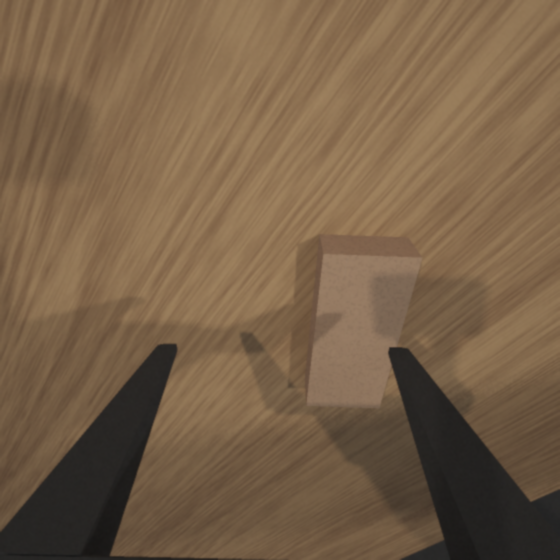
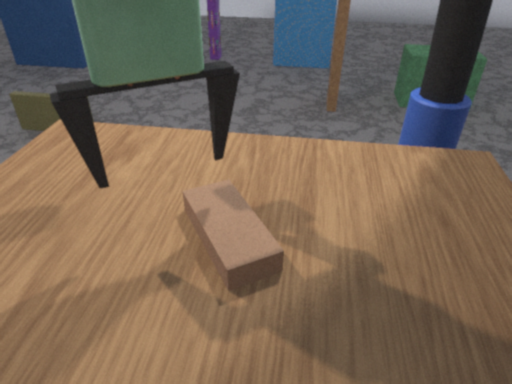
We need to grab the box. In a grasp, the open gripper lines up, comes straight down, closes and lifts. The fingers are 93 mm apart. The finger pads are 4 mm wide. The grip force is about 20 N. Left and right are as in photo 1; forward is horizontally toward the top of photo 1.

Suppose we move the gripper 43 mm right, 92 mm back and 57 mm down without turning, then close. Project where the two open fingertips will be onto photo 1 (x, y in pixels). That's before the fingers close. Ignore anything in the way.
(277, 387) and (406, 389)

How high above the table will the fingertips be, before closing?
9 mm

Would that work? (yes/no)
yes

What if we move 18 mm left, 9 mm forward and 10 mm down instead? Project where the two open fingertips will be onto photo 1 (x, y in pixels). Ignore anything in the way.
(141, 315) and (346, 318)

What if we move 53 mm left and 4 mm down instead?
(63, 339) and (268, 342)
